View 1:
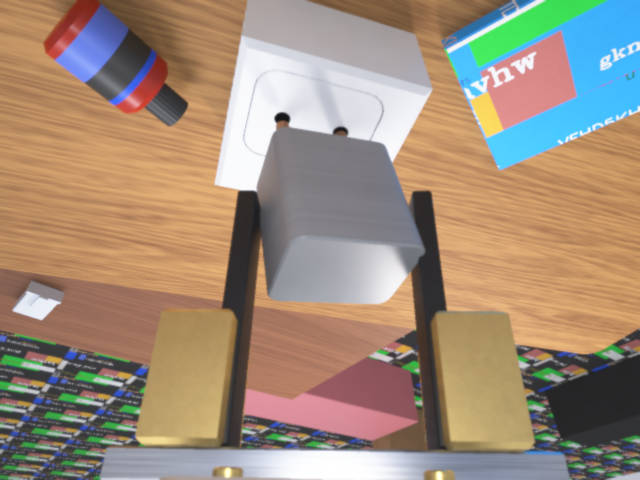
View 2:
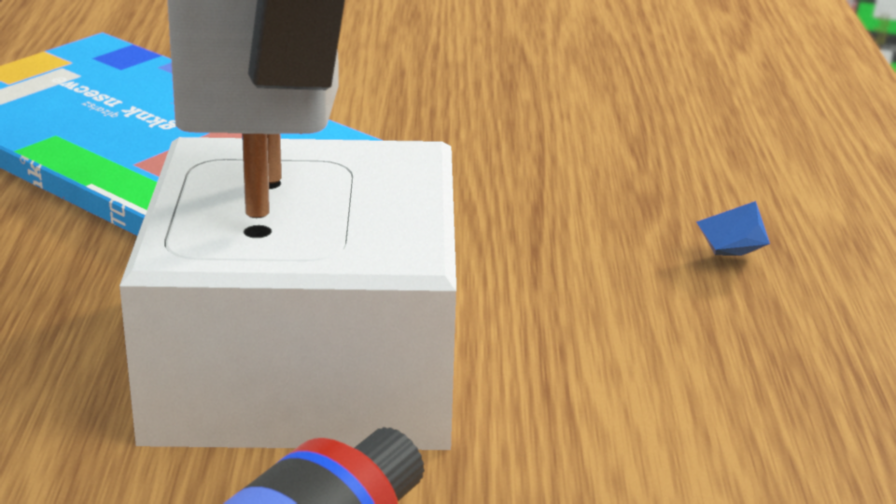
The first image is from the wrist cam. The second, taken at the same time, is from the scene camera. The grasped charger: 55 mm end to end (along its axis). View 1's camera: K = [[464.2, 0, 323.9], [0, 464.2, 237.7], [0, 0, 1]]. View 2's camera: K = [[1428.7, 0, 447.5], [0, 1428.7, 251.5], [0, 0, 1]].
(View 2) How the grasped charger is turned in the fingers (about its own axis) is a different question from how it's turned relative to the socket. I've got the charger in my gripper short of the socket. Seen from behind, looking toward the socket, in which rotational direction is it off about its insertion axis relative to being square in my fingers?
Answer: Clockwise
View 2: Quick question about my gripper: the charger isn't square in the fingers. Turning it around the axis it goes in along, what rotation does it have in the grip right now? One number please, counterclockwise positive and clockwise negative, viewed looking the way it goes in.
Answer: -20°
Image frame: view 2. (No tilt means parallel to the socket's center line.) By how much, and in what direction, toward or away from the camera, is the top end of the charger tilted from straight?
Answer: 8° away from the camera
